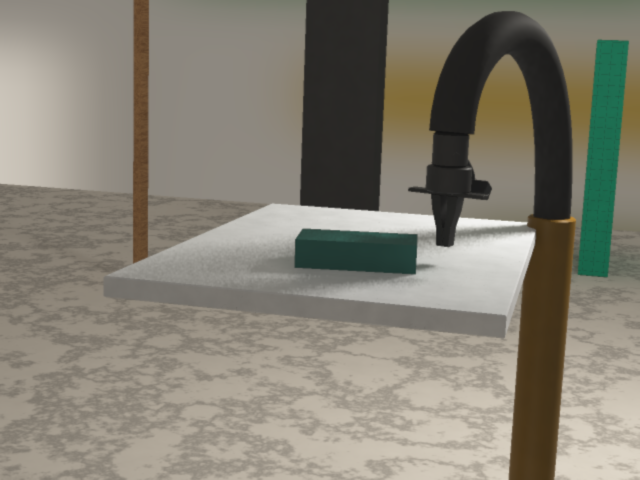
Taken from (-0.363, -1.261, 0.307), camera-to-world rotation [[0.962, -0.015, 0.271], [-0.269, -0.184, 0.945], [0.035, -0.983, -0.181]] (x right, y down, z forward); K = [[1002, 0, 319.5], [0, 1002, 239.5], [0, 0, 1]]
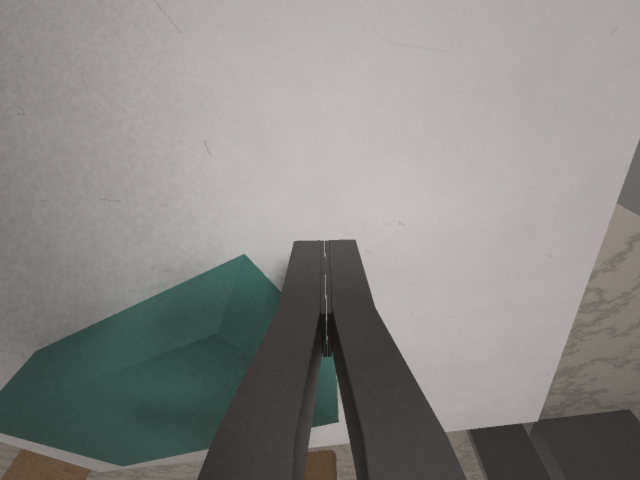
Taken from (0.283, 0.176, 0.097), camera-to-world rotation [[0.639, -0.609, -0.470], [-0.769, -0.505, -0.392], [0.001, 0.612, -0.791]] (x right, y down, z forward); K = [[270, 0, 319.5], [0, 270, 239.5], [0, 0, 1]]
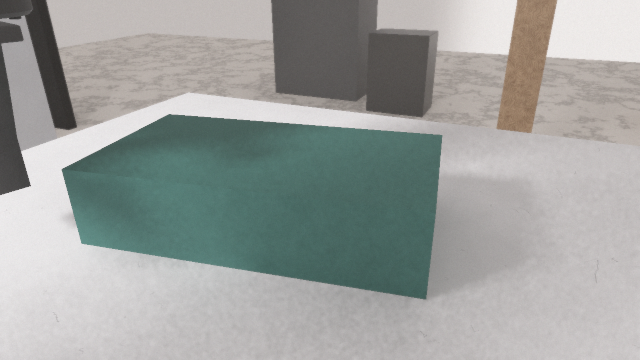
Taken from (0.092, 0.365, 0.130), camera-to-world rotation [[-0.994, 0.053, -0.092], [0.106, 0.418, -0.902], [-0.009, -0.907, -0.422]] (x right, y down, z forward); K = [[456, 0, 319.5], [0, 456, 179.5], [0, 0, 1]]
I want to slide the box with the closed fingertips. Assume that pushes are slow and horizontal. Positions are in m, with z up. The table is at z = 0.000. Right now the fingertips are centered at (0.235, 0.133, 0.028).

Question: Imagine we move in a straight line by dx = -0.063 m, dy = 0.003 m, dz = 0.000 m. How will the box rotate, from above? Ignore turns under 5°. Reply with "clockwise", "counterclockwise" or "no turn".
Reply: no turn

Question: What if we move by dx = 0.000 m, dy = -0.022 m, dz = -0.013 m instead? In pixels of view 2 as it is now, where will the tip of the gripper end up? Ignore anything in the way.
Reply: (364, 266)

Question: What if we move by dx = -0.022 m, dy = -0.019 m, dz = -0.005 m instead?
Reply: (324, 304)

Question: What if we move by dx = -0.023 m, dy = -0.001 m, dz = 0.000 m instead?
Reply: (288, 298)

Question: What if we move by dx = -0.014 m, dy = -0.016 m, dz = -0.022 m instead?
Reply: (331, 264)

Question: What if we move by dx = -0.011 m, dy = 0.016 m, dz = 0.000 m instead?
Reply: (270, 259)

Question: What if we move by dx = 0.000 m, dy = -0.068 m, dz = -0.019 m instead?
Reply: (427, 301)
